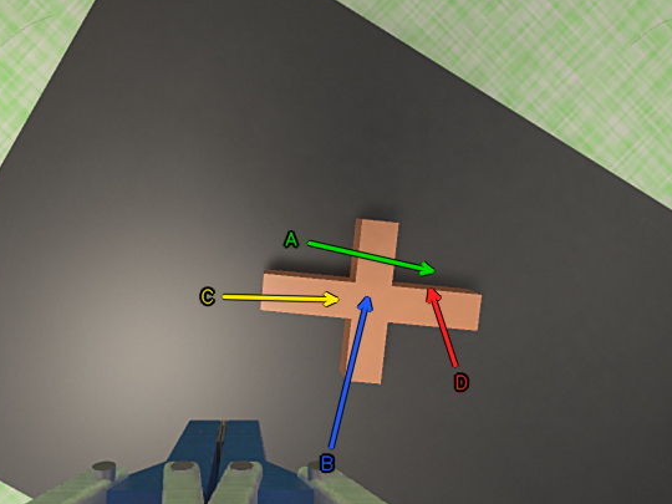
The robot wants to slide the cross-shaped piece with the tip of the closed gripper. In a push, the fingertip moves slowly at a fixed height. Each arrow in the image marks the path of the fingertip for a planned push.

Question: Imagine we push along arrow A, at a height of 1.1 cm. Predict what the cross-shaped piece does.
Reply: It slides, and turns clockwise by about 45° (seen from above).
